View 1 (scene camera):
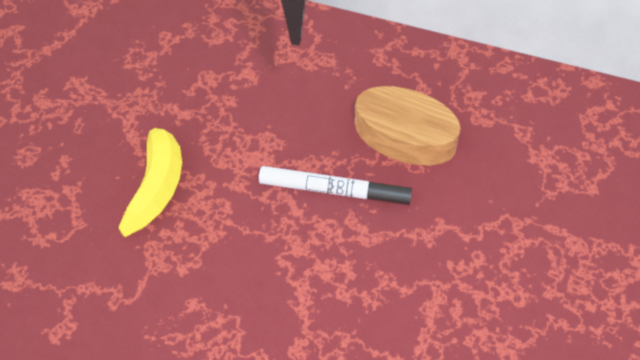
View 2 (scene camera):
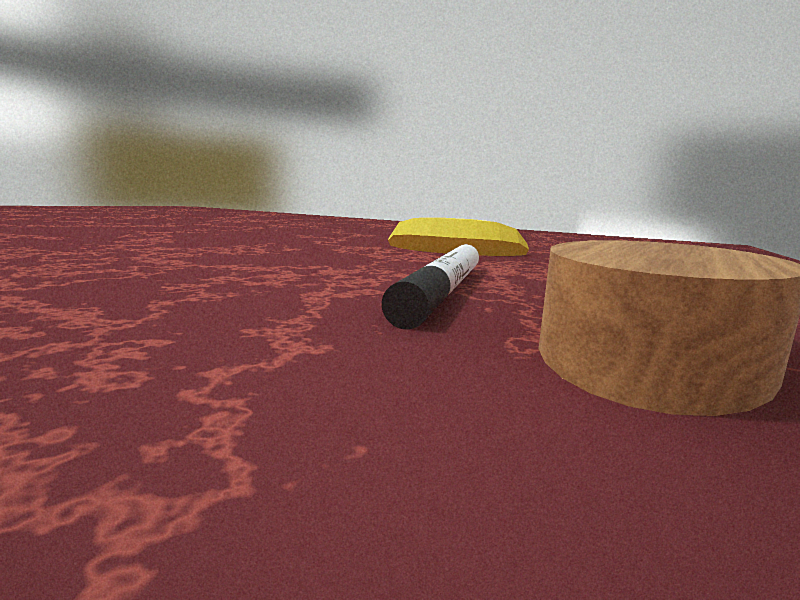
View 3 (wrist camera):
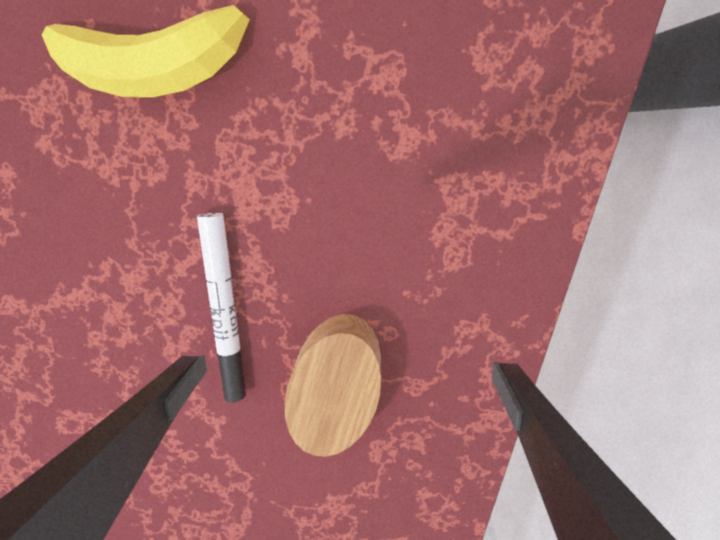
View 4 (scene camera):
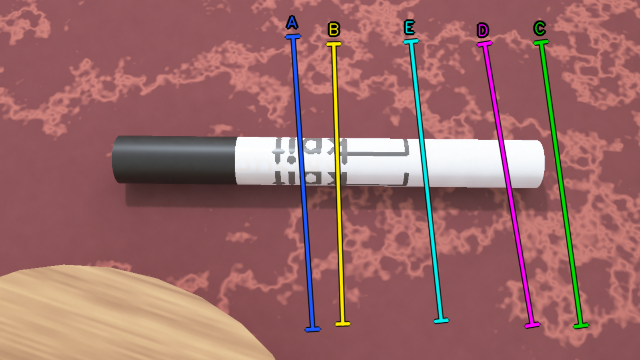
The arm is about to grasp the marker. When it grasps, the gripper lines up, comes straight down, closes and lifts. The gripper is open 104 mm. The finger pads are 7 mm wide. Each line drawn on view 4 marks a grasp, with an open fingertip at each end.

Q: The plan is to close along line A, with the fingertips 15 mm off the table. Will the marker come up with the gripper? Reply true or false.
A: false
